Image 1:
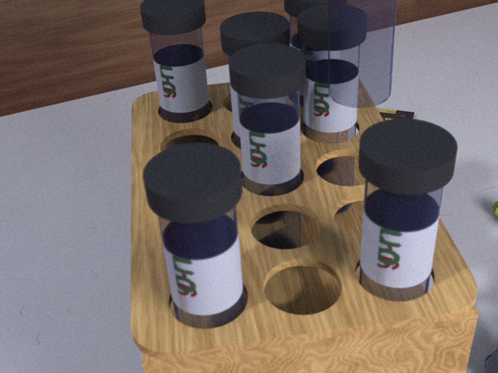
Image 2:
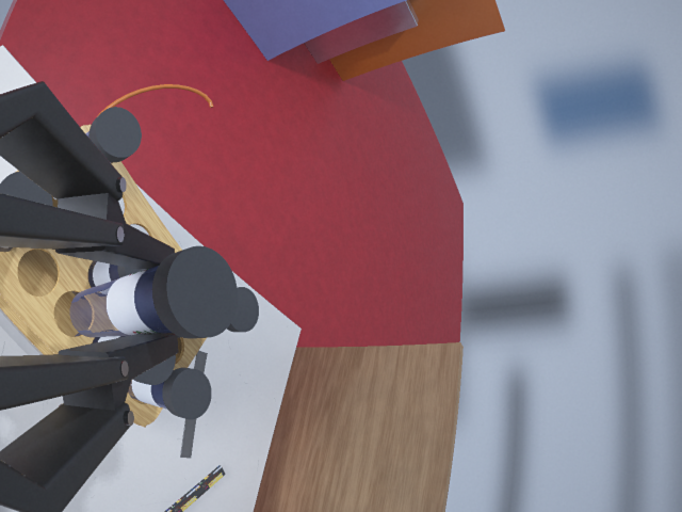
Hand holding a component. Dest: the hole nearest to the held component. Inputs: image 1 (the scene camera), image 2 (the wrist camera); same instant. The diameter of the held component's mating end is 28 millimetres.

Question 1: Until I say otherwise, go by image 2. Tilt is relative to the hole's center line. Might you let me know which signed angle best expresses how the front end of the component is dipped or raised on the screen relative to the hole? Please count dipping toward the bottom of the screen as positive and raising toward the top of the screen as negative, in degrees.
+2.9°

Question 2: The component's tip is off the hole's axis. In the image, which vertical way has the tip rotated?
Down

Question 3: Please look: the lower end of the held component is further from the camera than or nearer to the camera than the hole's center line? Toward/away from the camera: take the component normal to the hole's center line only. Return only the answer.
nearer

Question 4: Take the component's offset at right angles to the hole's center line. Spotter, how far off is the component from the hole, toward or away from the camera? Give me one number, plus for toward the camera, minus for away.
+4.5 mm
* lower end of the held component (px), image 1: (359, 93)
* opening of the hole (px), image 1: (347, 167)
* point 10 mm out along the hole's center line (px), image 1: (348, 150)
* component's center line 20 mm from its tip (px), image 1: (360, 53)
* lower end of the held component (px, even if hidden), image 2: (90, 313)
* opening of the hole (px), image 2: (74, 314)
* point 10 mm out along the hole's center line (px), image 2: (79, 313)
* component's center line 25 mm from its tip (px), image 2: (106, 310)
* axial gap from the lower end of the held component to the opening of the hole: 42.9 mm
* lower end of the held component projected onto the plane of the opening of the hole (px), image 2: (68, 314)
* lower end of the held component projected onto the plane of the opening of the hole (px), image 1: (355, 169)

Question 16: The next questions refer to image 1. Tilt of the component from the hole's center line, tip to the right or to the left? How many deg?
1.3 deg right
